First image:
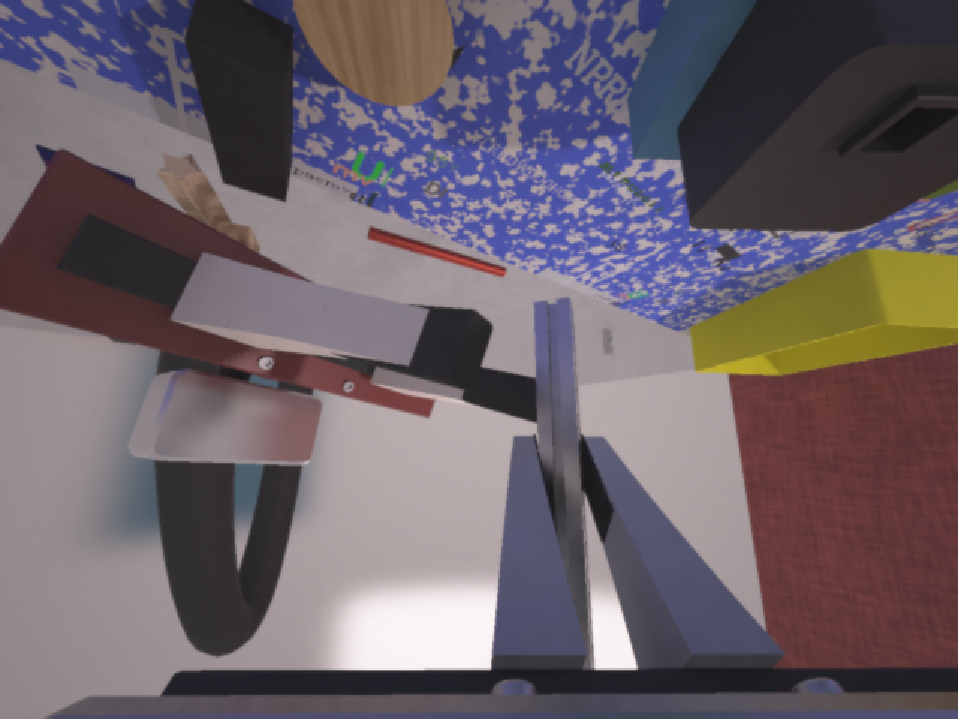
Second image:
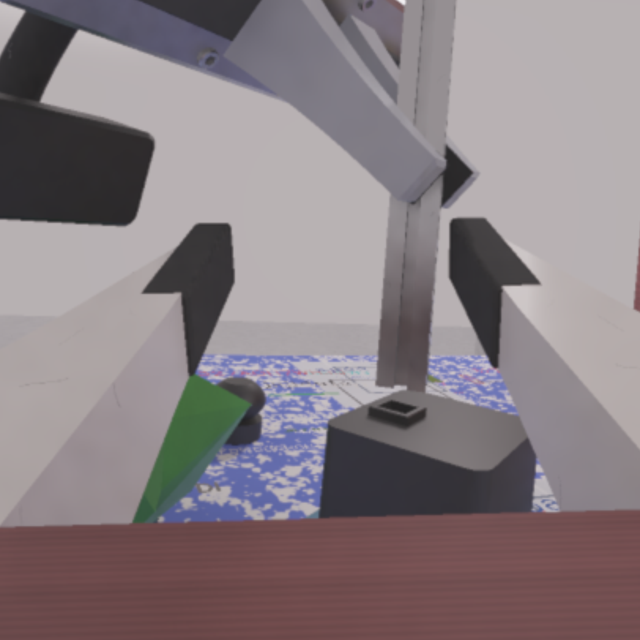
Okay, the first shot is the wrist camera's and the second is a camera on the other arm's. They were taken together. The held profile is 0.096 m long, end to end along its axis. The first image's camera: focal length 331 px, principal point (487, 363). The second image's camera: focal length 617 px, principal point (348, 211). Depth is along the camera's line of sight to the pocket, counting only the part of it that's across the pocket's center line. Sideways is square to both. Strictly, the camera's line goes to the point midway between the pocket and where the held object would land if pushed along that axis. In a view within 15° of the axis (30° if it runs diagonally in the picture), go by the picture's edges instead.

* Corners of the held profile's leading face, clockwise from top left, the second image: (381, 375), (428, 380), (425, 392), (375, 386)

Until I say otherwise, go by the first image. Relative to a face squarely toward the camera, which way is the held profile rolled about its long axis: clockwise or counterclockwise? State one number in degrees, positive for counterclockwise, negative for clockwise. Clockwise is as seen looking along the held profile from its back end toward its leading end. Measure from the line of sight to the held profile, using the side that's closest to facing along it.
8
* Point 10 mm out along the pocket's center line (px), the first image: (920, 171)

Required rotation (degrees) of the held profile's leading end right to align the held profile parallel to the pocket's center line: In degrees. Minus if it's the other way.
1
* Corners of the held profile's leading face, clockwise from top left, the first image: (533, 302), (569, 296), (573, 310), (540, 314)
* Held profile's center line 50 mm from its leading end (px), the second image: (420, 141)

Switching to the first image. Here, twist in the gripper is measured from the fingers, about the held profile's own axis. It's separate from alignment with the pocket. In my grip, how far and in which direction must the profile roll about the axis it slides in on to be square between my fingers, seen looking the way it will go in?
21° clockwise

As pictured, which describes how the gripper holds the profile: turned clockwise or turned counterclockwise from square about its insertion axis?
It's held turned counterclockwise from square.
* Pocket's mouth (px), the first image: (908, 131)
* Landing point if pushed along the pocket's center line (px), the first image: (551, 223)

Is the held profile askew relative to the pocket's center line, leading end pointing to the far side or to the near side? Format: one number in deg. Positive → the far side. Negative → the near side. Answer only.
1
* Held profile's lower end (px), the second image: (402, 383)
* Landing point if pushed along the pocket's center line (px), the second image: (389, 516)

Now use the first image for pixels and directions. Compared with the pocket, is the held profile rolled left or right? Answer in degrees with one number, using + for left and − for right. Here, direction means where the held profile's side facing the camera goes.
21
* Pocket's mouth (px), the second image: (398, 406)
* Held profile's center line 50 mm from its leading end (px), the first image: (562, 488)
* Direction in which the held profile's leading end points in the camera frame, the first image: [0.01, -0.97, 0.24]
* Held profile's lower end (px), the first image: (554, 306)
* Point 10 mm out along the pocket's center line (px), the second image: (401, 376)
